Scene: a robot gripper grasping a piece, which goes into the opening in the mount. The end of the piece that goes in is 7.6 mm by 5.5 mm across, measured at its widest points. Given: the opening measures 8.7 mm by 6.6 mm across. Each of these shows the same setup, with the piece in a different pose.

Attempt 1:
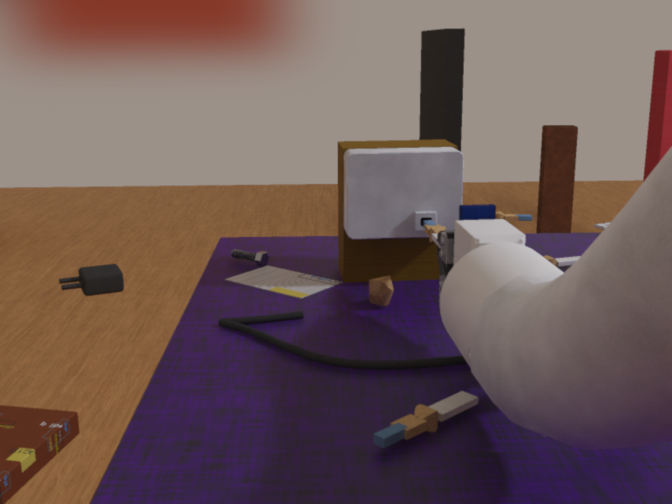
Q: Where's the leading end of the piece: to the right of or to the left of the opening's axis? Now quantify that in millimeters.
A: 0 mm
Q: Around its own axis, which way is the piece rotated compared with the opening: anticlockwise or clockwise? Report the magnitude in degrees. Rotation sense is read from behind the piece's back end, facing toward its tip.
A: 0.0°
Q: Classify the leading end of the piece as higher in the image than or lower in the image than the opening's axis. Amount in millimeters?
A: 0 mm
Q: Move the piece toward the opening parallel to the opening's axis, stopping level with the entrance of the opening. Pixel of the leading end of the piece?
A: (426, 221)
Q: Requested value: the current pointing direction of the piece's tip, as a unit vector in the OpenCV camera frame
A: [-0.09, -0.25, 0.96]
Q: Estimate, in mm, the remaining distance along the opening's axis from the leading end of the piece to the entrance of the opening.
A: Hard to tell from this far: roughly 0 to 30 mm. A closer look would help.

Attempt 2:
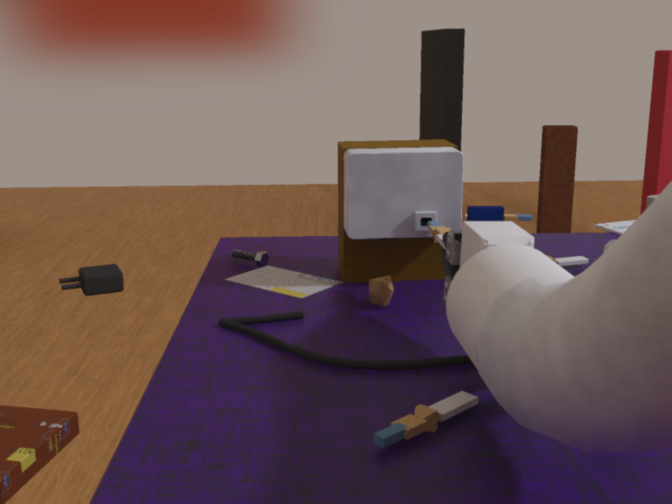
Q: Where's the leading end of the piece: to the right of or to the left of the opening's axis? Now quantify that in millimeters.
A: right, 3 mm
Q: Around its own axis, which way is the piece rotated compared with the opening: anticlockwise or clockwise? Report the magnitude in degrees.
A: clockwise, 1.8°
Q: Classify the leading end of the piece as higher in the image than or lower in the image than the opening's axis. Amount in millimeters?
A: 0 mm
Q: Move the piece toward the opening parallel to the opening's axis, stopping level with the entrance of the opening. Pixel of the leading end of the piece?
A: (429, 221)
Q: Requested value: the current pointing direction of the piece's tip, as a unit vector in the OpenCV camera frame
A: [-0.09, -0.25, 0.96]
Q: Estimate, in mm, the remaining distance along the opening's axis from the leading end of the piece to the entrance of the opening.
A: Hard to tell from this far: roughly 0 to 34 mm. A closer look would help.

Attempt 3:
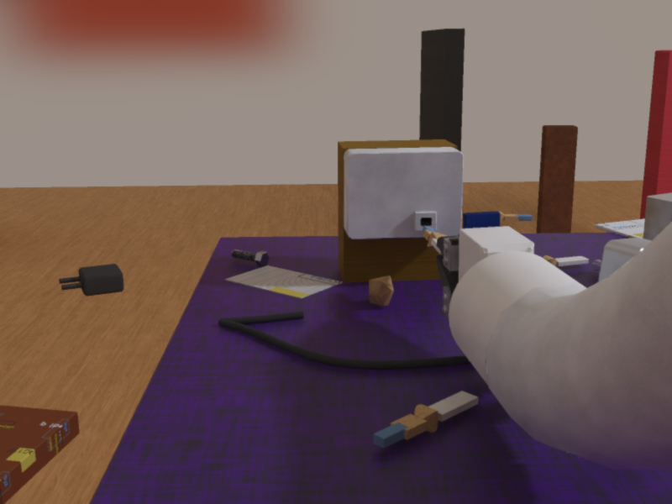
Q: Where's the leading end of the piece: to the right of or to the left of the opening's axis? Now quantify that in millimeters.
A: left, 3 mm
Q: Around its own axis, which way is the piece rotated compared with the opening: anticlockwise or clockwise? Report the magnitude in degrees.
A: clockwise, 16.7°
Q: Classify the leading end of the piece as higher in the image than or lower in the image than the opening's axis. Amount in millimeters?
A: lower, 2 mm
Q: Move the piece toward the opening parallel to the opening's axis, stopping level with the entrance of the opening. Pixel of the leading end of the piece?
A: (422, 224)
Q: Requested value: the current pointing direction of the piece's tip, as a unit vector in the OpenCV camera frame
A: [-0.09, -0.25, 0.96]
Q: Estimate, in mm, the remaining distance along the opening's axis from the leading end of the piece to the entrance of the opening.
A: Hard to tell from this far: roughly 0 to 42 mm. A closer look would help.

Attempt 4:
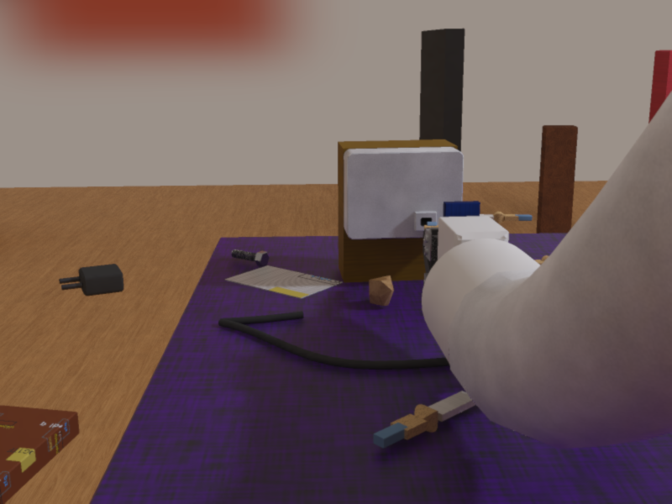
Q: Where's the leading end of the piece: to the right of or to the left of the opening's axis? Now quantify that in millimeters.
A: right, 2 mm
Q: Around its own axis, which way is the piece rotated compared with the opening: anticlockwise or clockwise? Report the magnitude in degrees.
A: clockwise, 0.2°
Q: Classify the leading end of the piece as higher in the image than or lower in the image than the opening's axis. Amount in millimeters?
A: 0 mm
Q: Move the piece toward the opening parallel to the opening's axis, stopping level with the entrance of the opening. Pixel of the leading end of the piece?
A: (428, 221)
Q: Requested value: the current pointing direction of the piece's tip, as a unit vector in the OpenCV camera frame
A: [0.12, -0.21, 0.97]
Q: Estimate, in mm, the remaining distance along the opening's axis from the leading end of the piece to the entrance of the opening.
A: Hard to tell from this far: roughly 0 to 35 mm. A closer look would help.

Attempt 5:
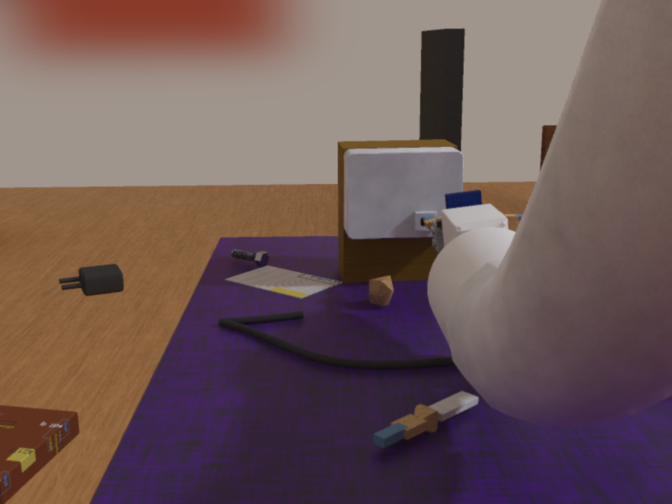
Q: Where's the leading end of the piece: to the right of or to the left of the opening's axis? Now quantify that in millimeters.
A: 0 mm
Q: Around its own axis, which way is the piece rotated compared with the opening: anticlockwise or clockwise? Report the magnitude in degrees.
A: anticlockwise, 17.4°
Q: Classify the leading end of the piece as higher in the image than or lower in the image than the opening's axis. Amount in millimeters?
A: higher, 4 mm
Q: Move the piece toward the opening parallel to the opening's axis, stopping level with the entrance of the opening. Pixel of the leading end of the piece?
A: (426, 217)
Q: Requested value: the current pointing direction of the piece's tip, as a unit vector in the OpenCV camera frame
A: [-0.09, -0.19, 0.98]
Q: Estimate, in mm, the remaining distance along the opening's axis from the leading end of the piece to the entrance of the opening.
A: Hard to tell from this far: roughly 0 to 27 mm. A closer look would help.

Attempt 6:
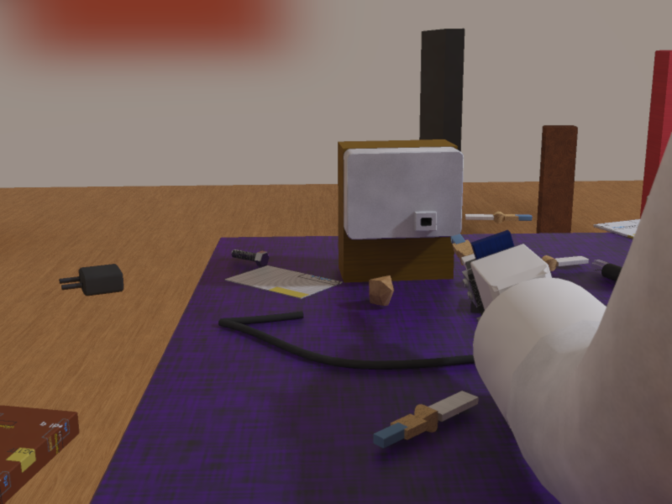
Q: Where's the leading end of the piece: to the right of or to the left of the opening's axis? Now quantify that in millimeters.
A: right, 9 mm
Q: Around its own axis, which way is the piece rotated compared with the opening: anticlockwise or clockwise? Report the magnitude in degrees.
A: anticlockwise, 14.8°
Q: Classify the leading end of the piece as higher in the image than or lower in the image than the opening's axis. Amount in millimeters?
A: higher, 2 mm
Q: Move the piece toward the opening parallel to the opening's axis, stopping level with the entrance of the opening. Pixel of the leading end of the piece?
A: (437, 219)
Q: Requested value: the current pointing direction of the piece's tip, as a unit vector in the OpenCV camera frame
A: [-0.08, -0.33, 0.94]
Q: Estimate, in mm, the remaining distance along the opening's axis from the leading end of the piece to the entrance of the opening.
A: Hard to tell from this far: roughly 22 to 88 mm. A closer look would help.

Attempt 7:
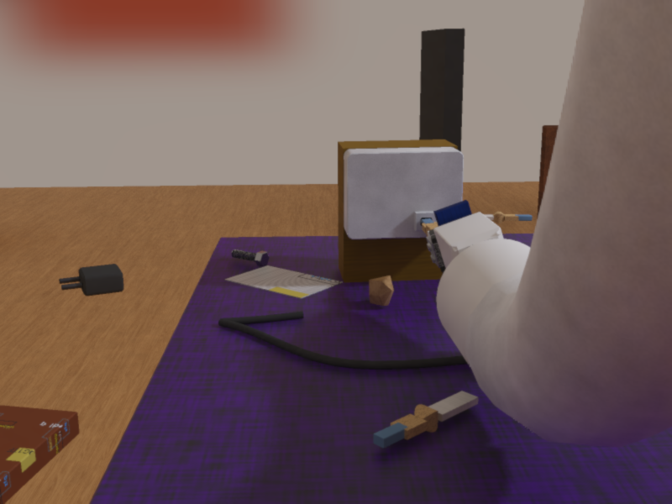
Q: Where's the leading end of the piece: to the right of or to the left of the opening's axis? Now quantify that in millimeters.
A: 0 mm
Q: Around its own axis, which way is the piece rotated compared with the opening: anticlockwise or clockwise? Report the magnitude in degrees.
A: anticlockwise, 5.2°
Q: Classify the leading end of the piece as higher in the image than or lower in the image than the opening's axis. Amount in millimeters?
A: 0 mm
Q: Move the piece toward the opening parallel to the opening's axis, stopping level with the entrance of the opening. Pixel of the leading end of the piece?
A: (426, 222)
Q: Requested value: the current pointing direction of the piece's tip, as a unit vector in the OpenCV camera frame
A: [-0.05, -0.22, 0.97]
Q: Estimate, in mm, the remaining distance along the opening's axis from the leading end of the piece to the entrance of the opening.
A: Hard to tell from this far: roughly 0 to 24 mm. A closer look would help.

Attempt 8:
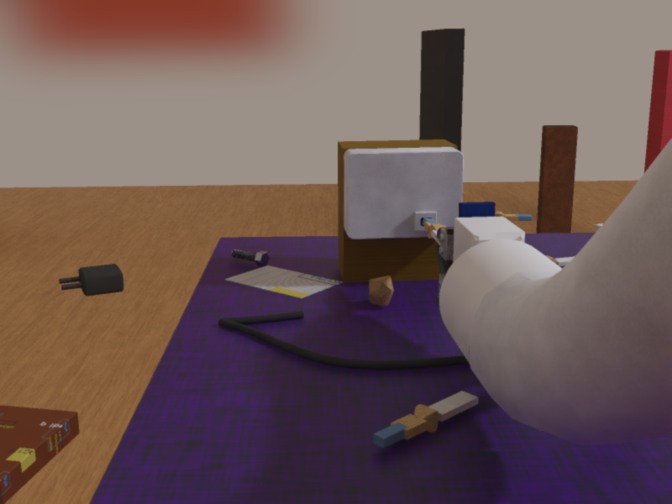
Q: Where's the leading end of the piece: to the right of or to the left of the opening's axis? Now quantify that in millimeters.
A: 0 mm
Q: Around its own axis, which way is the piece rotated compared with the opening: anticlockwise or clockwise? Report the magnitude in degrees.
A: clockwise, 10.0°
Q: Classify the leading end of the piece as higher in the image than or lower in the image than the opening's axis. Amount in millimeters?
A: higher, 1 mm
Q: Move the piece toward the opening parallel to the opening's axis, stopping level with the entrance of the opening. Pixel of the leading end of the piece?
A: (426, 220)
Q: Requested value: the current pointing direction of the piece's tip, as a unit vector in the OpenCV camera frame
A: [-0.09, -0.25, 0.96]
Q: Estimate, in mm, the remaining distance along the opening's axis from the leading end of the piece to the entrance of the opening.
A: Hard to tell from this far: roughly 0 to 29 mm. A closer look would help.
